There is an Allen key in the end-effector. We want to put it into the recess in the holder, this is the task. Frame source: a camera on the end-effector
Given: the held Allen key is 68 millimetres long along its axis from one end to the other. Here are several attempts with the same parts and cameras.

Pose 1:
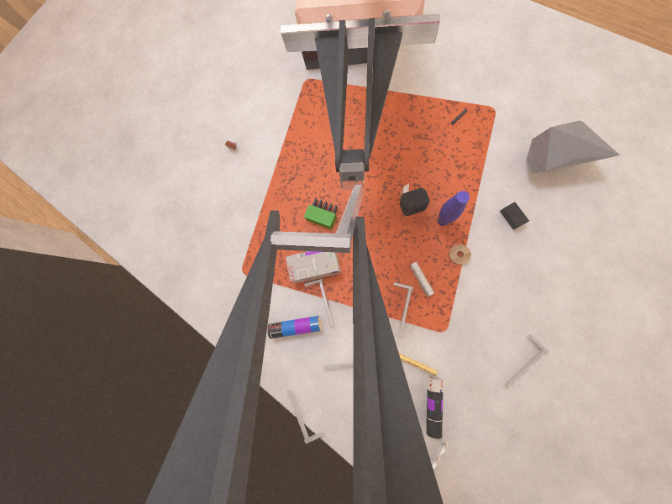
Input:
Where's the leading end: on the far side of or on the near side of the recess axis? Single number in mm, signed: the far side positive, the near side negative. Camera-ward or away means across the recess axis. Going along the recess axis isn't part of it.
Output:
0

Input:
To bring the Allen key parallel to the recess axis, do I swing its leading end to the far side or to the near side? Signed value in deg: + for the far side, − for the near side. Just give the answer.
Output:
-20

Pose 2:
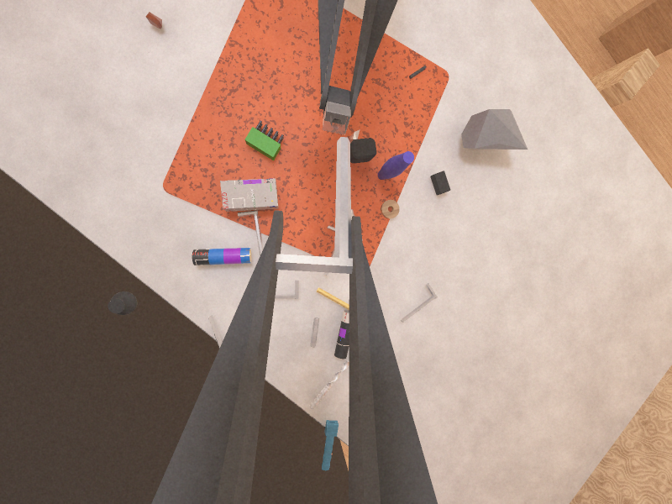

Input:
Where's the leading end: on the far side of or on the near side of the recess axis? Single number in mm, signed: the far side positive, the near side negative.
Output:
-8

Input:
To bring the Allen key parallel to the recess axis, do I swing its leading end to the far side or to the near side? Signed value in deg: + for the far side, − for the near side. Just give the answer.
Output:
0

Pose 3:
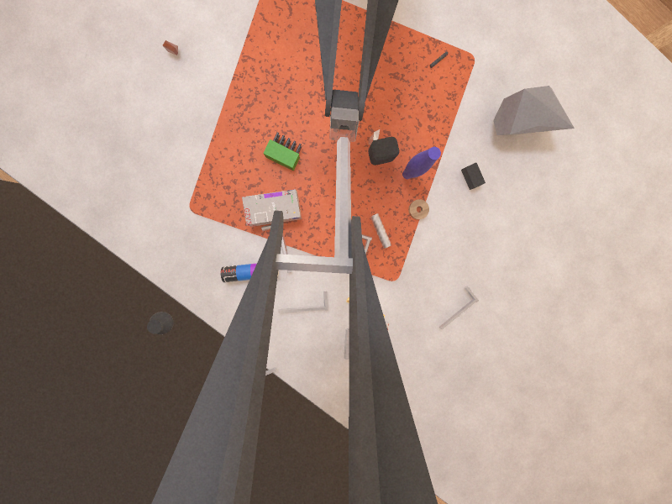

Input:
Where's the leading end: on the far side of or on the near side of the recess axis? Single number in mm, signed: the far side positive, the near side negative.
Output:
0

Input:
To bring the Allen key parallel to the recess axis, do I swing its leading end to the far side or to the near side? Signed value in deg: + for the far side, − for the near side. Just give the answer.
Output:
0

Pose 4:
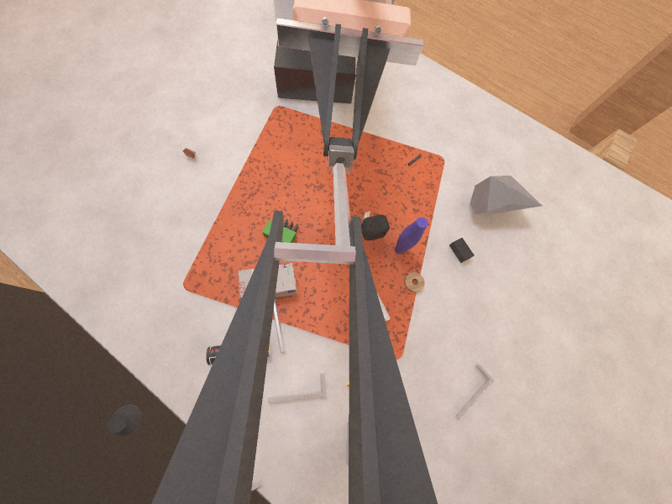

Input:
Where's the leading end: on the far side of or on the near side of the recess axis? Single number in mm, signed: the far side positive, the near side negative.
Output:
-1

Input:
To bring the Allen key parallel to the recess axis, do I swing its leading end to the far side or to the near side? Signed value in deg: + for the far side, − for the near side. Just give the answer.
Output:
3

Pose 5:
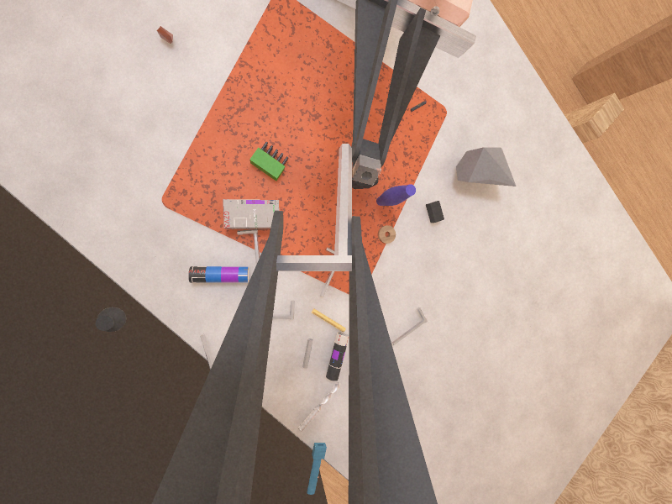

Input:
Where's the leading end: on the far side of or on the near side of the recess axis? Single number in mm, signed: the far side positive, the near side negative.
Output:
-25

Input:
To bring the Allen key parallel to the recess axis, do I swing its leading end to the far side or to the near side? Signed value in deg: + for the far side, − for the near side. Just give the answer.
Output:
-3

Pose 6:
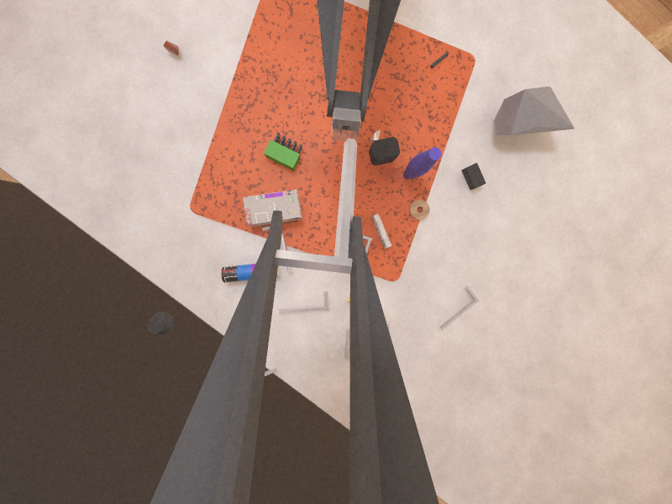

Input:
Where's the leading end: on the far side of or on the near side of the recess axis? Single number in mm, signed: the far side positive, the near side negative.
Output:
1

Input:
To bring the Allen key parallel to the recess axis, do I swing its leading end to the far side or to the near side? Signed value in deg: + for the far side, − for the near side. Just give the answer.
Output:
-1

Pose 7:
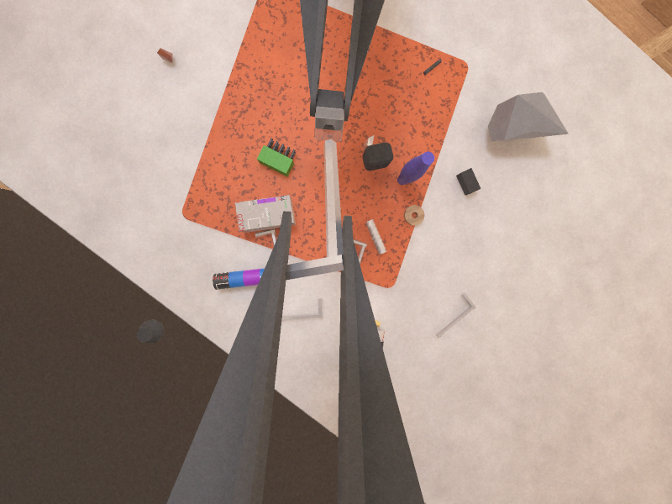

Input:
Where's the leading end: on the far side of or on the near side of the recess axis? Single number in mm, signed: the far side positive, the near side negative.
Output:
4

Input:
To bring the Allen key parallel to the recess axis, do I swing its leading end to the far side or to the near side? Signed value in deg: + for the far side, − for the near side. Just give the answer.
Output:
-1

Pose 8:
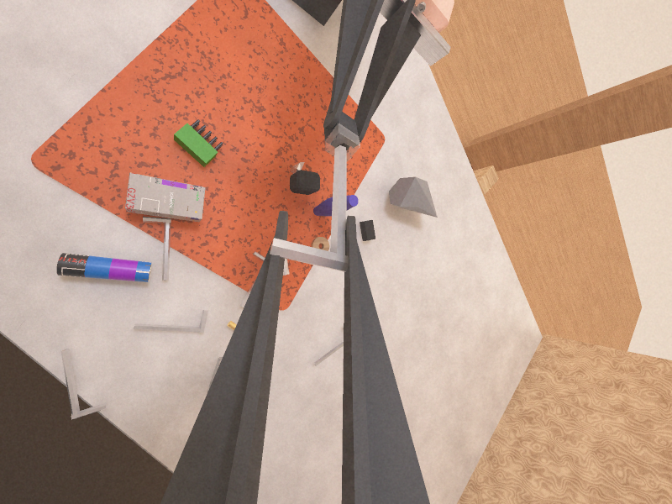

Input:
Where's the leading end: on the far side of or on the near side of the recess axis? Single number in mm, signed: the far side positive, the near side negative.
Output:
-1

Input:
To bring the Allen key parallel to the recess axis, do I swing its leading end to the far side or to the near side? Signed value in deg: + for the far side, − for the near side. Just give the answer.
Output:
-1
